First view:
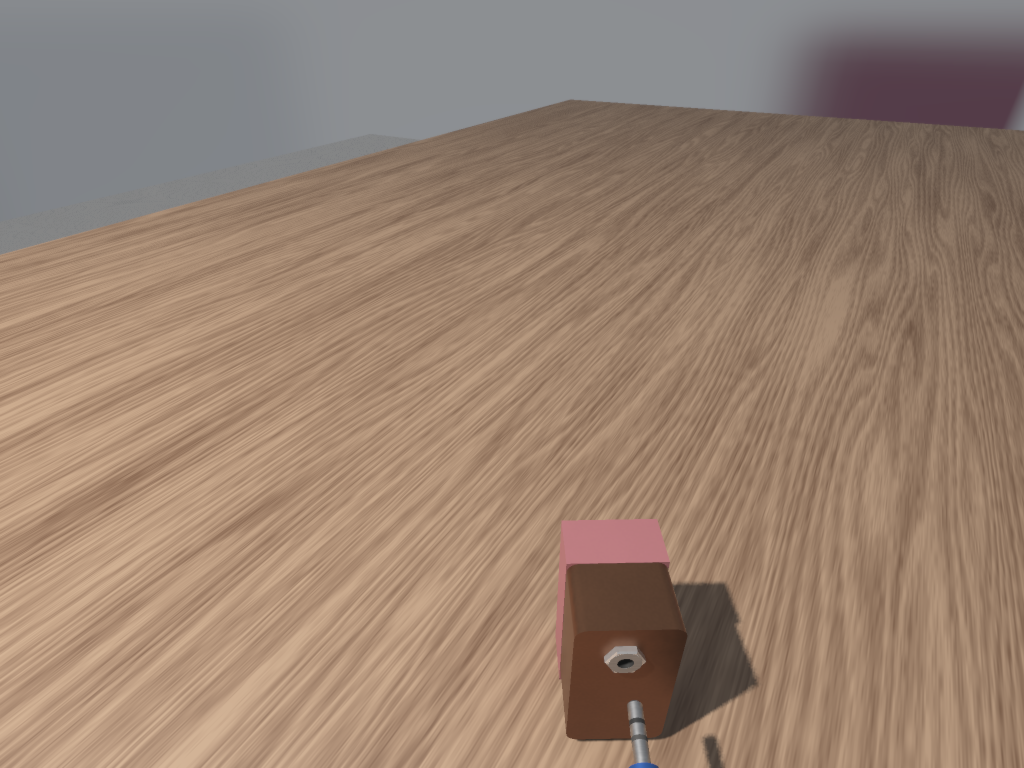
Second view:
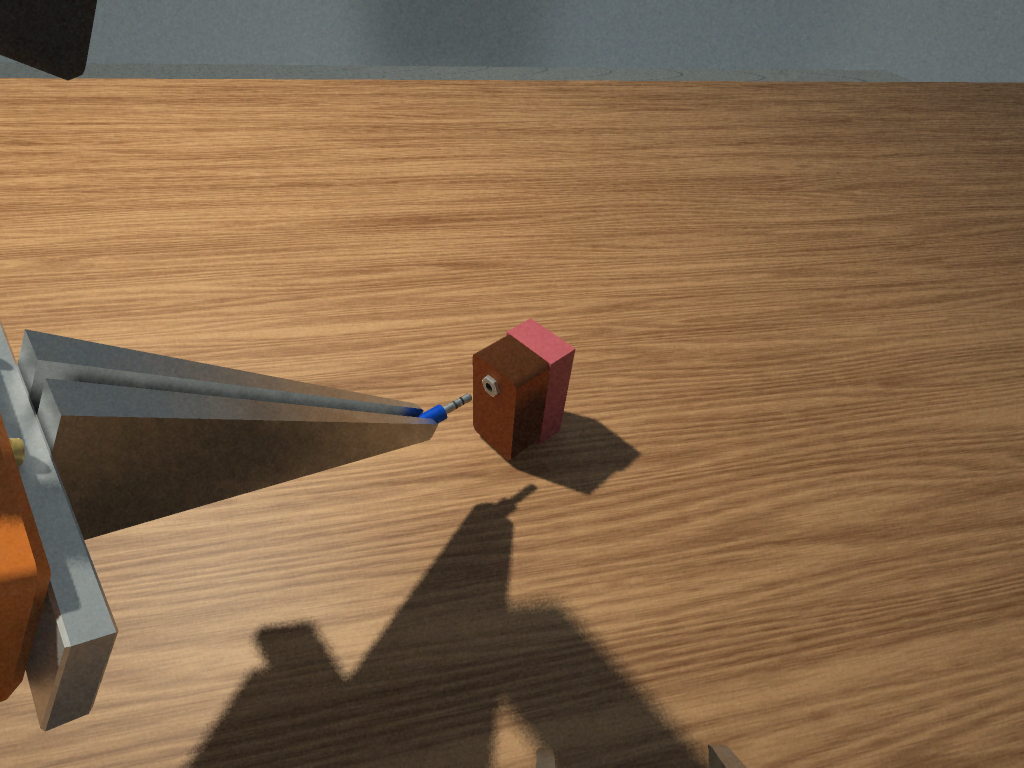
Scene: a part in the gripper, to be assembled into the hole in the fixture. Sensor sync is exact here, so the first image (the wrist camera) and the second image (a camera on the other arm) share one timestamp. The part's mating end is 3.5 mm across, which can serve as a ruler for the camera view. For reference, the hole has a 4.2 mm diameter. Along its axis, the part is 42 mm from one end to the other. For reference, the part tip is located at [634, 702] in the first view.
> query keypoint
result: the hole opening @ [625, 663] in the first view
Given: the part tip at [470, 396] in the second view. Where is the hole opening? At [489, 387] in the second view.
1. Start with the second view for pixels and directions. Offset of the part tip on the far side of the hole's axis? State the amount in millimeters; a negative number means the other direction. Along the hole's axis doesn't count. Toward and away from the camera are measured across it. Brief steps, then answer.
The second view: tip at [470, 396], hole at [489, 387]
The first view: tip at [634, 702], hole at [625, 663]
Let g be the gap along the axis, d the offset away from the second view's camera, and s the offset downward in the second view
s ≈ -0.9 mm
In the second view it looks 8.6 mm out along the axis: 0.88 g + 0.47 d = 8.6
In the first view it looks 0.3 mm across the axis (right is positive): -0.73 d + 0.68 s = 0.3
Solving: g = 10.4 mm, d = -1.2 mm
So: -1.2

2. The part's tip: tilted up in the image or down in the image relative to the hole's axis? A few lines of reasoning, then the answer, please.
Tip at [470, 396]
10 mm back along its center line: [450, 407]
If it were straight, that would be at [451, 407]
The difference has a component of 1.1 px up in the image
At about 2.45 px/mm, that's 1.1 / 2.45 = 0.4 mm
Its rear end leans asin(0.4 / 10) = 2° that way, so its tip points down in the image
So: Down

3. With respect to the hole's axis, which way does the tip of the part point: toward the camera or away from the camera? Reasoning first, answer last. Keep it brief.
If it were straight, the part would be seen about 64° from end-on
It's seen about 66° from end-on
Its rear end leans 66 - 64 = 2° away from the camera, so its tip points toward the camera
So: Toward

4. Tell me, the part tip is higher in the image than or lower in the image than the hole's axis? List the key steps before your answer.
Tip at [470, 396], hole at [489, 387]
Gap along the axis ≈ 10.4 mm
Pushed straight in, it lands at [489, 384]
Its miss has a component of 2.0 px up in the image
Scale that way ≈ 2.33 px/mm
Offset = 2.0 / 2.33 = 0.9 mm
So: Higher
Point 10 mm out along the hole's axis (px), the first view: [633, 704]
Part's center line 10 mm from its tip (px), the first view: [640, 749]
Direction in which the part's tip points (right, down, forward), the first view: [0.04, -0.55, 0.83]
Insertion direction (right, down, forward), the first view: [-0.01, -0.55, 0.83]
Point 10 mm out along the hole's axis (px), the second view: [471, 398]
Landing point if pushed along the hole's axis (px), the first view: [626, 660]
